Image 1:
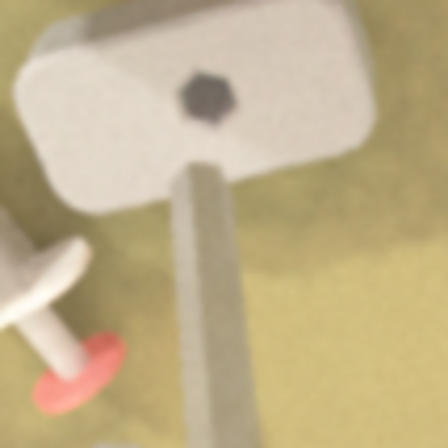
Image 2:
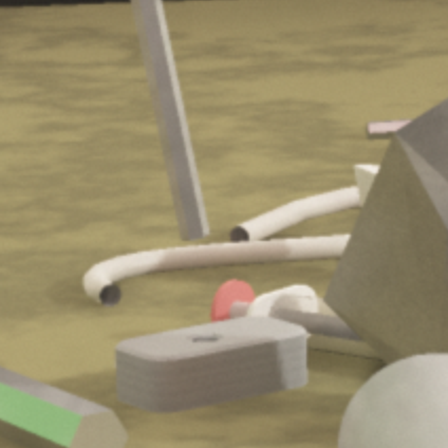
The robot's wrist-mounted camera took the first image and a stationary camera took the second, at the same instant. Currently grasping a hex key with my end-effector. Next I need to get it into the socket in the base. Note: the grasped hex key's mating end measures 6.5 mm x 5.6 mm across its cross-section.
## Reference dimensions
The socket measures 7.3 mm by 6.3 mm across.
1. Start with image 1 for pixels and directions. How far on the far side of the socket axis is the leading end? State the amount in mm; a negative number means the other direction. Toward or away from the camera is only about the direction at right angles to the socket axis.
-0.8
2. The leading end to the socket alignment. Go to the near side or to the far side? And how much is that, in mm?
0.8 mm to the far side
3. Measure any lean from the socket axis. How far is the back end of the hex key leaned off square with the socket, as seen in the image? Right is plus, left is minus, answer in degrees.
10°
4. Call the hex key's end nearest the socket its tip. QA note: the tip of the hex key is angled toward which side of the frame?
Left
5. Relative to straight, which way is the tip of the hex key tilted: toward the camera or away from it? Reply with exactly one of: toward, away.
toward
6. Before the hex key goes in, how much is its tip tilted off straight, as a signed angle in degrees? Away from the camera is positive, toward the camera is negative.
-3°
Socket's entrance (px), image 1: [207, 101]
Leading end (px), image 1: [199, 183]
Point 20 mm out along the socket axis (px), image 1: [189, 174]
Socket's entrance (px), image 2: [204, 337]
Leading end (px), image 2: [195, 238]
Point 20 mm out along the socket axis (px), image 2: [202, 249]
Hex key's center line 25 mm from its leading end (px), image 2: [172, 128]
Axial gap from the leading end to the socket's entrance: 22.9 mm
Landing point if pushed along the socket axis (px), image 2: [199, 338]
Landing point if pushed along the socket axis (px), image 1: [219, 98]
